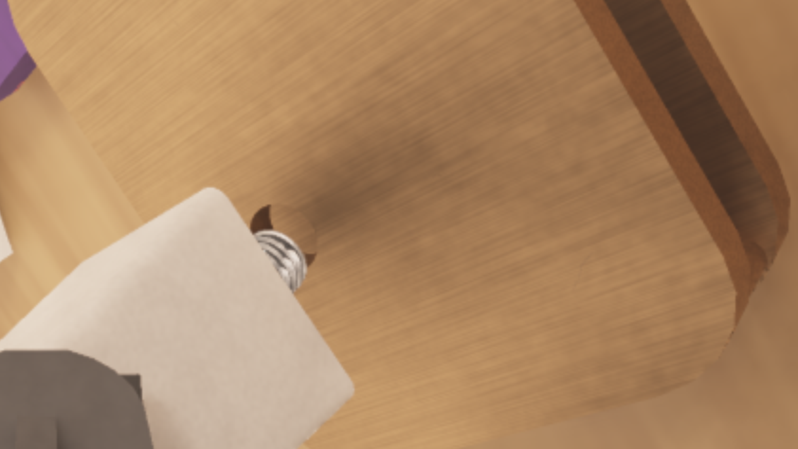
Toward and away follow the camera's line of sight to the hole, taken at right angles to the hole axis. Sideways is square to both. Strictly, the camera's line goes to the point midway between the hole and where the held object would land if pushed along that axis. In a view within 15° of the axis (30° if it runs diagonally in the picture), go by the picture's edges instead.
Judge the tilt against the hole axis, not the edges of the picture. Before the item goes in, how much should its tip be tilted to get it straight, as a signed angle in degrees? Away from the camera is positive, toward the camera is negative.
+3°
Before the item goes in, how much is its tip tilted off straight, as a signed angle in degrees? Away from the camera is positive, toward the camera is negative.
-3°
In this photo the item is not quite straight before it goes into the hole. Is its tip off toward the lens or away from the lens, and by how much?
Toward the lens, 3°
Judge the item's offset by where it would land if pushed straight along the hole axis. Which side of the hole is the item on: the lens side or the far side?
the lens side
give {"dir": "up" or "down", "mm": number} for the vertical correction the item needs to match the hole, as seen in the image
{"dir": "up", "mm": 1.3}
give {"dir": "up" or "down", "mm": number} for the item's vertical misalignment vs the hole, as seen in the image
{"dir": "down", "mm": 1.3}
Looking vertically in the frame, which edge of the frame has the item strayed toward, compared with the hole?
The bottom edge
